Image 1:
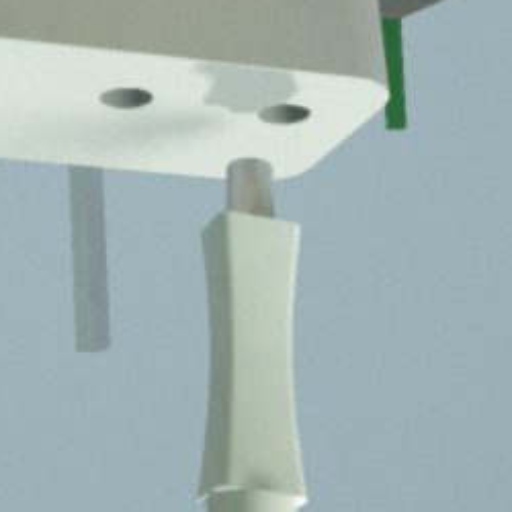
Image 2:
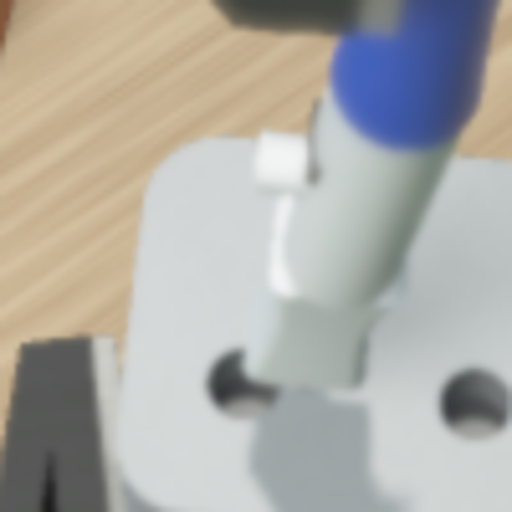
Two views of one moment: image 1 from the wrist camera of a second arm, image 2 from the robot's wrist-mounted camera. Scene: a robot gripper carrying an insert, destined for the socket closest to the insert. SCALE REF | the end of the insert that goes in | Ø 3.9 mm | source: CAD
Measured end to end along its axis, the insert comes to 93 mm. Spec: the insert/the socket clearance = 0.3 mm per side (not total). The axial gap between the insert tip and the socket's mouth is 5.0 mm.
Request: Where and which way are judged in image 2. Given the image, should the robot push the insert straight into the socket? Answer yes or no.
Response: No. Swing the insert's rear end 5° left and 6° away from the camera, pivoting on its tip. Shift the insert 3 mm left. Then slide it straight in.
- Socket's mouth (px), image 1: (284, 115)
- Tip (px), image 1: (249, 167)
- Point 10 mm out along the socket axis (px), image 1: (293, 227)
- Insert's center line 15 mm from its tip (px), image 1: (250, 340)
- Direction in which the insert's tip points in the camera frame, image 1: [0.07, -0.84, 0.54]
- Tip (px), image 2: (299, 361)
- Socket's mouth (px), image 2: (244, 383)
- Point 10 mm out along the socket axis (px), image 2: (240, 331)
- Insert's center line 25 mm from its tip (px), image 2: (338, 259)
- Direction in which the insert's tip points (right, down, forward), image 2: [-0.10, 0.32, 0.94]
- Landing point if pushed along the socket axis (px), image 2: (300, 386)
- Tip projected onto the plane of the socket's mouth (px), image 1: (245, 112)
